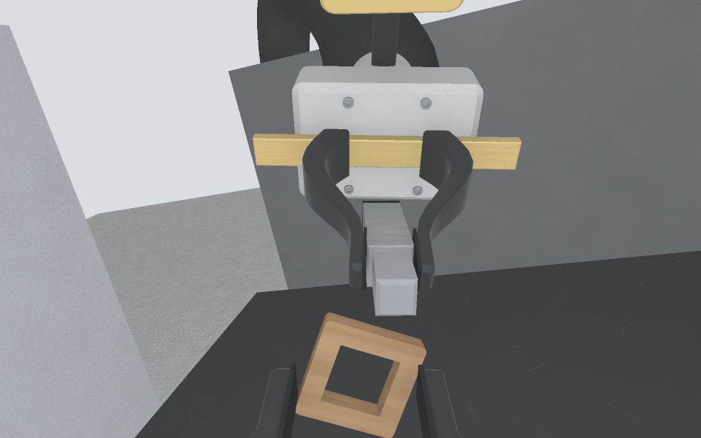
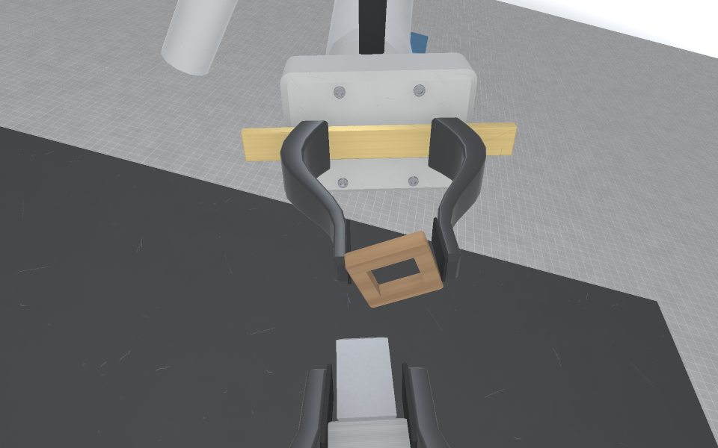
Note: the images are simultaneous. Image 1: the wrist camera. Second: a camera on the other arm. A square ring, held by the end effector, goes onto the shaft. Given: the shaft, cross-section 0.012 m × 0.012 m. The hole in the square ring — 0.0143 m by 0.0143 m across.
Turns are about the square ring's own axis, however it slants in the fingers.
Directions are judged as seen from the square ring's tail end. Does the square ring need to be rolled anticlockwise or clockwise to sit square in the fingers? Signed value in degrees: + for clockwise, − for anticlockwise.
-19
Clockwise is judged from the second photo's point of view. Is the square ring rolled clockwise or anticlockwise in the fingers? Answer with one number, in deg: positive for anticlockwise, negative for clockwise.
19
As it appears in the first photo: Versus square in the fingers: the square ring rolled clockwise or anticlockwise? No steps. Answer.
clockwise
